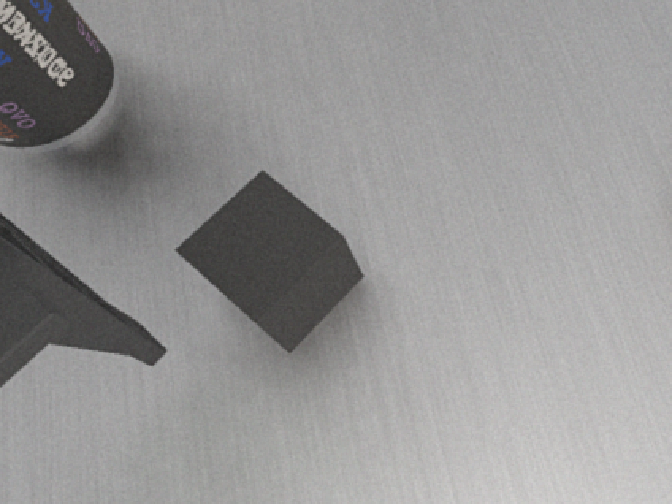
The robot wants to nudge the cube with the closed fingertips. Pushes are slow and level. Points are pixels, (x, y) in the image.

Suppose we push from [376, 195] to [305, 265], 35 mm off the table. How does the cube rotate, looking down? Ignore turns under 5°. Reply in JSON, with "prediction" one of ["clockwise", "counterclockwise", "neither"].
{"prediction": "clockwise"}
